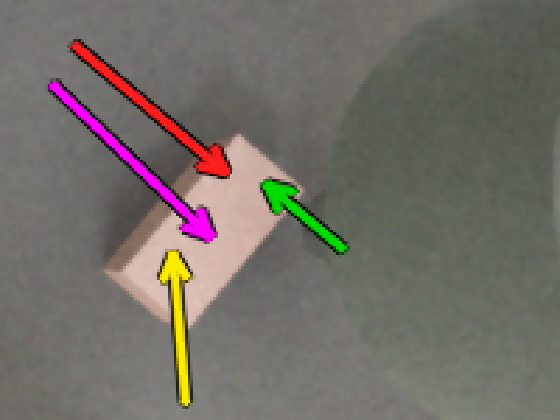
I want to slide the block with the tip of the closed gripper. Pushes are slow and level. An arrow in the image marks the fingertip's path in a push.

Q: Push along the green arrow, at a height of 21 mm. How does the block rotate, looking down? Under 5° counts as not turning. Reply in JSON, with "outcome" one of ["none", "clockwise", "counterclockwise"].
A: {"outcome": "counterclockwise"}
